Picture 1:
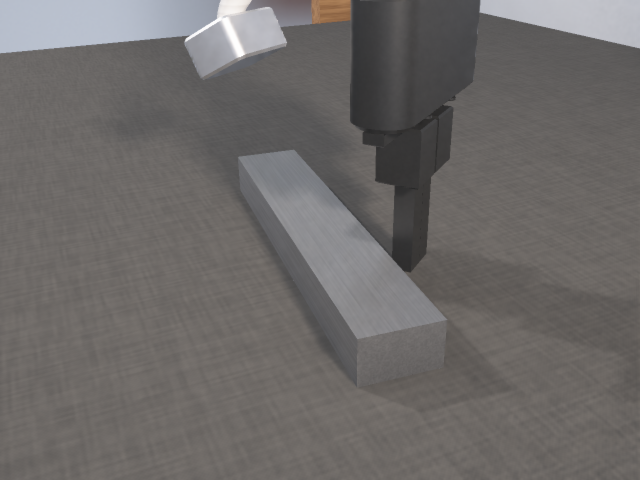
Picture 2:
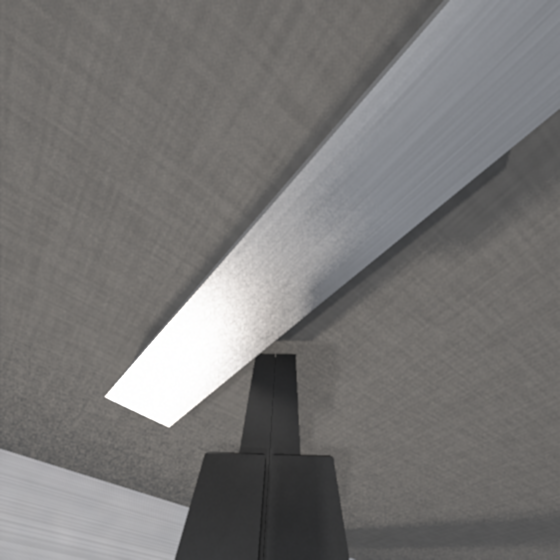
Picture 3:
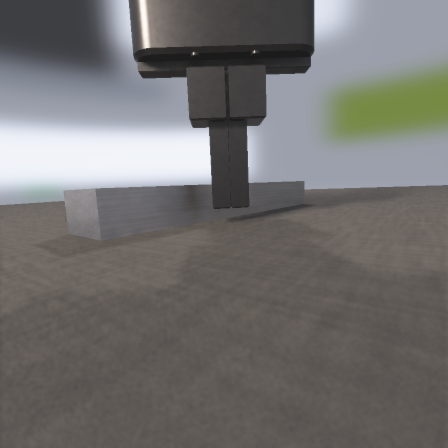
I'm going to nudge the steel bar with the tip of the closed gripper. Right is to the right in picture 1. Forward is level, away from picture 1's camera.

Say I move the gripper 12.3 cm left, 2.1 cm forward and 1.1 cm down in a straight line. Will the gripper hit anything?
Yes
